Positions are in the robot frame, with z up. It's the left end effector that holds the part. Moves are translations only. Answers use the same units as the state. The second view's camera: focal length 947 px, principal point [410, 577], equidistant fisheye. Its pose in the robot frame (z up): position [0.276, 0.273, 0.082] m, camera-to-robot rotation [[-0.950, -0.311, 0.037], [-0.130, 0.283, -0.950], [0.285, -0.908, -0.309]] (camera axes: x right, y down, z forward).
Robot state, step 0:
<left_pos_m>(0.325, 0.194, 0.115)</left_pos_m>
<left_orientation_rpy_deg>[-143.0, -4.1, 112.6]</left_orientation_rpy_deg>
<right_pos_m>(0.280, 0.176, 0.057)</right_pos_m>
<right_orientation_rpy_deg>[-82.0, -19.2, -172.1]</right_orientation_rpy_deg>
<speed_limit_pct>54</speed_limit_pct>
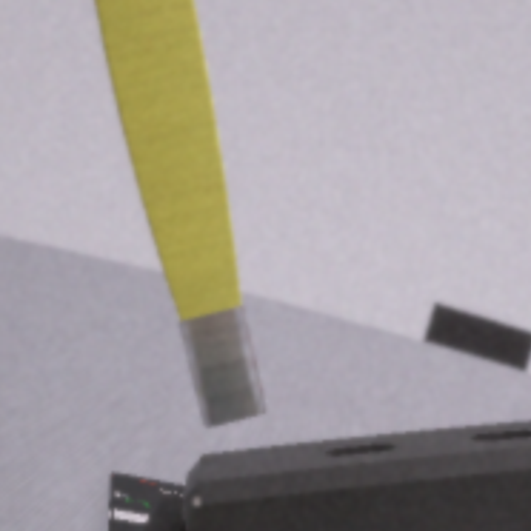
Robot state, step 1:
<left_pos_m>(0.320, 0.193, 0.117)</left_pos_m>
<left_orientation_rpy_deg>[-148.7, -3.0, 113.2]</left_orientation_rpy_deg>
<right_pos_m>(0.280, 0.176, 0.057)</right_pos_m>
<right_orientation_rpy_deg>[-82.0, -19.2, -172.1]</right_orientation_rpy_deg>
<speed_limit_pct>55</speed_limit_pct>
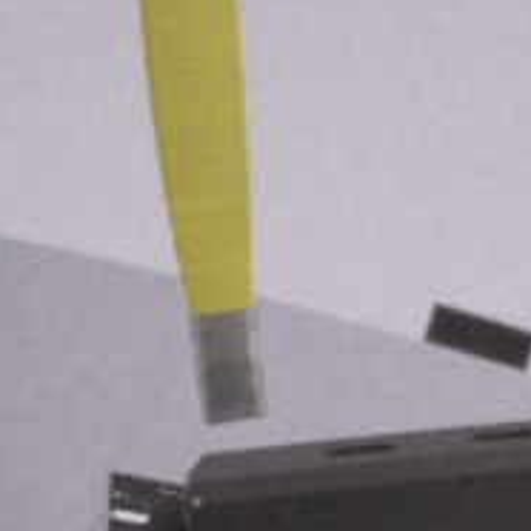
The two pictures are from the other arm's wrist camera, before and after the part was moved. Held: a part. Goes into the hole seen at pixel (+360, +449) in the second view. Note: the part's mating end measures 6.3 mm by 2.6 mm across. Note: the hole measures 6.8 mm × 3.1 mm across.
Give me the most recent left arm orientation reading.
[-148.7, -3.0, 113.2]
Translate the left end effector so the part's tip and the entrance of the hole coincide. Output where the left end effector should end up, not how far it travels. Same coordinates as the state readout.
(0.308, 0.189, 0.117)
